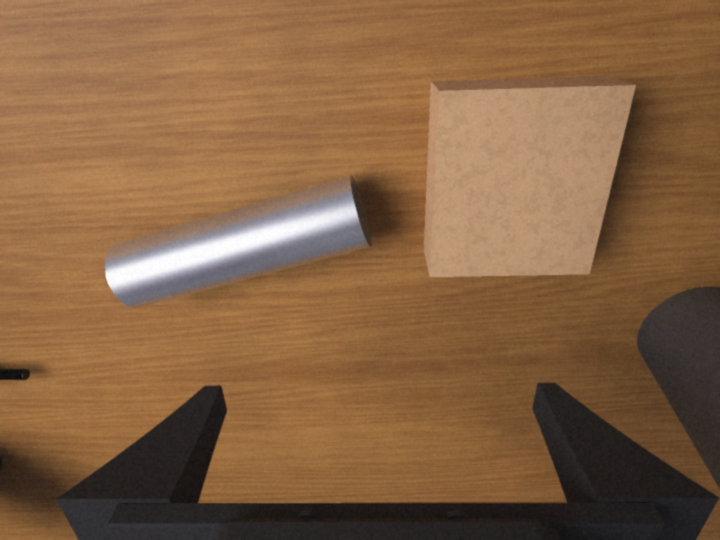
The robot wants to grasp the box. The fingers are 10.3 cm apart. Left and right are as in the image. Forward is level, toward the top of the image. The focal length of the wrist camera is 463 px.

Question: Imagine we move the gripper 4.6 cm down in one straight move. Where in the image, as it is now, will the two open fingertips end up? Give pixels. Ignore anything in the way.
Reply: (253, 318) and (500, 315)

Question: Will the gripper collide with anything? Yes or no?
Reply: No

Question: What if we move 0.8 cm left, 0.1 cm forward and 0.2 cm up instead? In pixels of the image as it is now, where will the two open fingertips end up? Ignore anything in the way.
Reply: (197, 399) and (512, 396)

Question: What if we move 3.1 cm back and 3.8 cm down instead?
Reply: (258, 385) and (494, 383)
